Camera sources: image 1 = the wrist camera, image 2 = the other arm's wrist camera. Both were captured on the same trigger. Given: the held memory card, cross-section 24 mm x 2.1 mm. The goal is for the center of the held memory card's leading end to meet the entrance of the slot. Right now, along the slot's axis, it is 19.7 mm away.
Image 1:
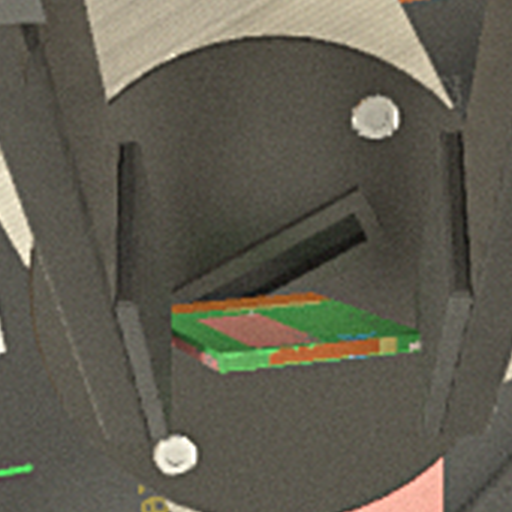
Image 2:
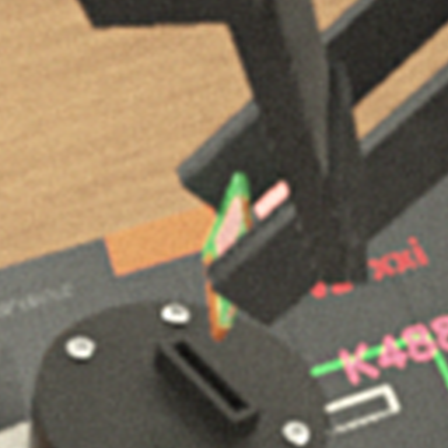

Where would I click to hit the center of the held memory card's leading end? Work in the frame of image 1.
(225, 308)

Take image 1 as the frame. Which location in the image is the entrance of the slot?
(277, 271)

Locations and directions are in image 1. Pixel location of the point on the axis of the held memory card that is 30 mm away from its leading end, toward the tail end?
(316, 348)

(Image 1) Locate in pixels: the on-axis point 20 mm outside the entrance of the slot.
(277, 294)

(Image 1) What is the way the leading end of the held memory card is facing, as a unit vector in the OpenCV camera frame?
[-0.31, -0.25, 0.92]

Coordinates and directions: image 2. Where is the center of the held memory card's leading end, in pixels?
(211, 294)

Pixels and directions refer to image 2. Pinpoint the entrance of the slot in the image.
(209, 375)

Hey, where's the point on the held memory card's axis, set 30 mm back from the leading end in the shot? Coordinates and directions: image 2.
(245, 226)

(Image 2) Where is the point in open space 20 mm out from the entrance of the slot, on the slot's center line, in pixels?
(224, 312)

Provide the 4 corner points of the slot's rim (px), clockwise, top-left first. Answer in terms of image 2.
(169, 345), (183, 339), (250, 406), (236, 412)

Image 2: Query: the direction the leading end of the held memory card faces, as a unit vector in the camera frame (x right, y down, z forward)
[-0.36, 0.46, 0.81]

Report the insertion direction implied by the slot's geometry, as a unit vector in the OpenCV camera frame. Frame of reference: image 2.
[-0.27, 0.76, 0.59]

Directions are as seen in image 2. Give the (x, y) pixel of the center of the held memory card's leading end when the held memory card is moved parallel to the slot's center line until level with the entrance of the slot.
(197, 356)

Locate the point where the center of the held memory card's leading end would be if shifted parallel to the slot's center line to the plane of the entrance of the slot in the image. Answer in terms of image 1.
(230, 285)

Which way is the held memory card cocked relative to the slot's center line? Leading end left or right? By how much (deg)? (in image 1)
left, 22 degrees

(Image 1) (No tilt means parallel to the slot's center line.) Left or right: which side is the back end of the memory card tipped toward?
Right

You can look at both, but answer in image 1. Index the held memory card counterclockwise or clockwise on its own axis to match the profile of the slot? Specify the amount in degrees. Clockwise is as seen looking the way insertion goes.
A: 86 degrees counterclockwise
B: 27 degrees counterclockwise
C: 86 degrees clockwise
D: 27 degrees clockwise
B

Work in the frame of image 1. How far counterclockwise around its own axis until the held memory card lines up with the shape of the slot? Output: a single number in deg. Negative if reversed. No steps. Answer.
27

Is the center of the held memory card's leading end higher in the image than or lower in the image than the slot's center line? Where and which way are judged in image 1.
lower

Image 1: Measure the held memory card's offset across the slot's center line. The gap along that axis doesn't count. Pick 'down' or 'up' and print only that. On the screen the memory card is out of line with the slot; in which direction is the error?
down

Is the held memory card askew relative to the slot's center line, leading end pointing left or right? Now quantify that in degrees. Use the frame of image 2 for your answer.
left, 7 degrees

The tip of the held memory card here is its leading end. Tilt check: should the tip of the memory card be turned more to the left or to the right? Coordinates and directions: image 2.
right
